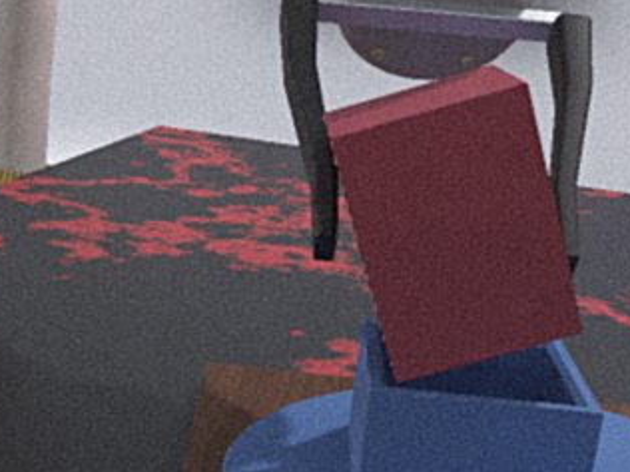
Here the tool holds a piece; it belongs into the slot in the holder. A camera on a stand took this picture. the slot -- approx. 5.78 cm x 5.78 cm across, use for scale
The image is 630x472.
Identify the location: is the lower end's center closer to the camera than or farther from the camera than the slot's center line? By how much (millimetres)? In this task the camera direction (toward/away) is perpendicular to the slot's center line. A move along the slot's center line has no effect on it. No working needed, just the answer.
closer, 1.9 mm

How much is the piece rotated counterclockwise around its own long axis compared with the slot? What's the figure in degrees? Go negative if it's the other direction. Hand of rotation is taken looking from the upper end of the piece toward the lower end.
2

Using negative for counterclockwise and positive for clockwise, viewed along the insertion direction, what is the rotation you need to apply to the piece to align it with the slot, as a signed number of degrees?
+2°

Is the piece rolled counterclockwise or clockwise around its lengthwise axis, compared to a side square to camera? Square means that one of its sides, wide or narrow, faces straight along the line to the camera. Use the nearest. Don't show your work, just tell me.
counterclockwise

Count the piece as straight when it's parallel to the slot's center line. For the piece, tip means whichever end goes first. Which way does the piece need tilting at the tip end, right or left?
Left

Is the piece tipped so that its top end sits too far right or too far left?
left
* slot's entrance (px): (473, 362)
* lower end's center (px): (474, 331)
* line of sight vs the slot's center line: 72°
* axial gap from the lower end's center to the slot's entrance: 11.0 mm
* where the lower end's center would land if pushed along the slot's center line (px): (469, 363)
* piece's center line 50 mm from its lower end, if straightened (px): (499, 175)
